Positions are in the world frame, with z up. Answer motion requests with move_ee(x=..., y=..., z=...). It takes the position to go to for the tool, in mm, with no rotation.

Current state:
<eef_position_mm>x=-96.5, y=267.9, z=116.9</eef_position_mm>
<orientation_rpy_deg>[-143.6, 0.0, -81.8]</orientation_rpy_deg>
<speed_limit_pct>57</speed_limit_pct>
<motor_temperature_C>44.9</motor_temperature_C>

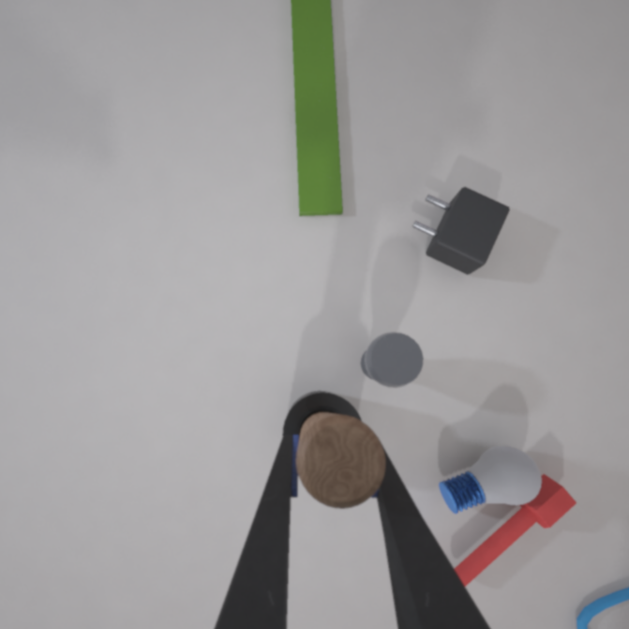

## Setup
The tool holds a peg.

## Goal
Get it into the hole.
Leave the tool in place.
move_ee(x=-96.5, y=267.9, z=116.9)
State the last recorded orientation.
[-143.6, 0.0, -81.8]
